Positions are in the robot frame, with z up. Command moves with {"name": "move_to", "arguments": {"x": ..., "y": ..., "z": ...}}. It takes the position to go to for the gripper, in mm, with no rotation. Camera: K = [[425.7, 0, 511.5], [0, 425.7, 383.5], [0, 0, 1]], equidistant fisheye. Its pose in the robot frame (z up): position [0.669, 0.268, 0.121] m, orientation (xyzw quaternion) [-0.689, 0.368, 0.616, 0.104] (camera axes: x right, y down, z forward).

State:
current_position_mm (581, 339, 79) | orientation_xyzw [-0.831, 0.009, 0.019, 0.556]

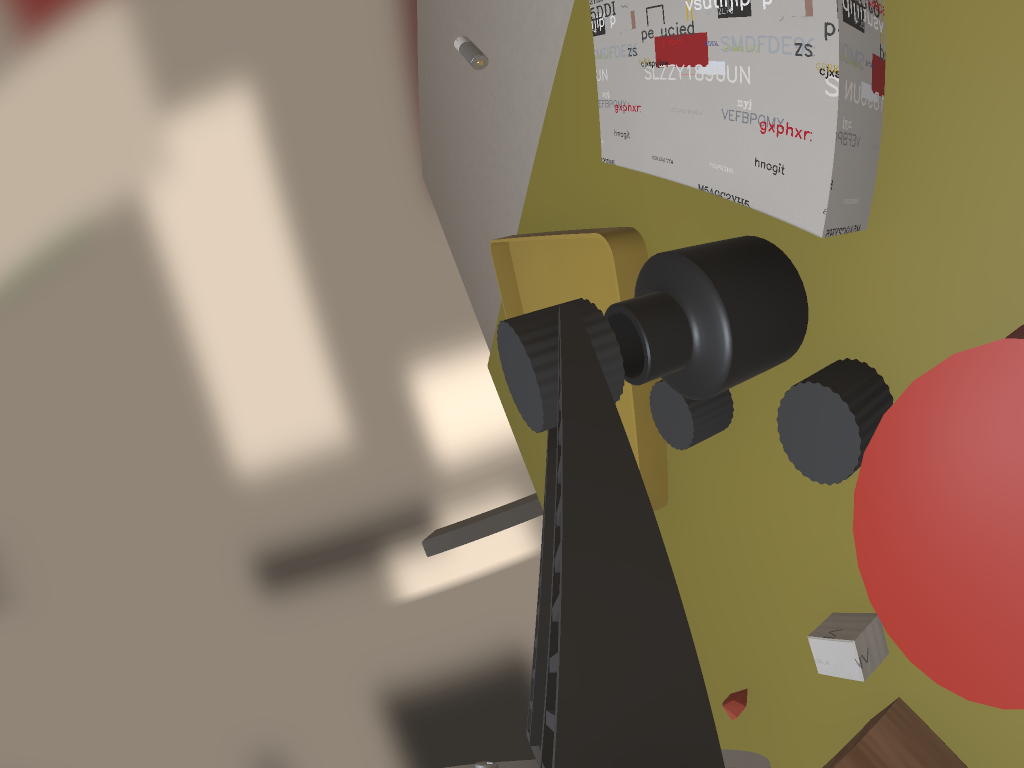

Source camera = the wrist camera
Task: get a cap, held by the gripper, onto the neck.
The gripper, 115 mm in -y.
{"name": "move_to", "arguments": {"x": 581, "y": 224, "z": 79}}
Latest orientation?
[-0.831, 0.009, 0.019, 0.556]
